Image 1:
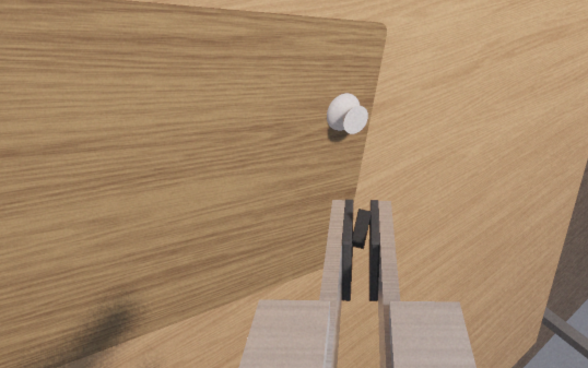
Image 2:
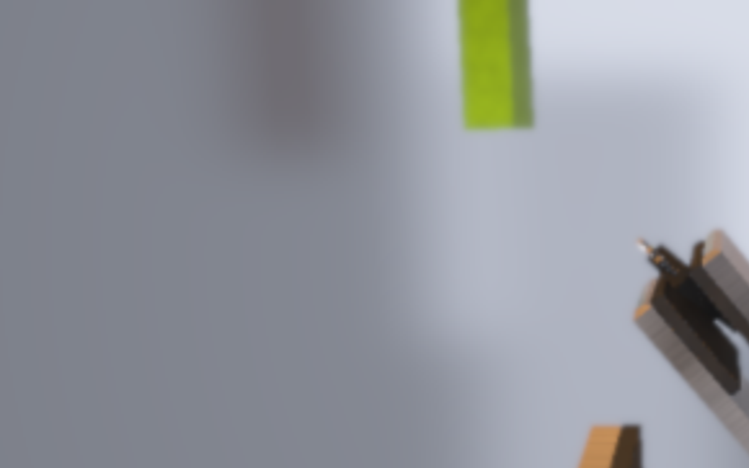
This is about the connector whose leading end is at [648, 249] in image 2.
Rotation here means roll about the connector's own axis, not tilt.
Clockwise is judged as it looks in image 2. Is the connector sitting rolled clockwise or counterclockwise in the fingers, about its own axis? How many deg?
12° counterclockwise
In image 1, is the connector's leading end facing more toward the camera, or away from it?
Away
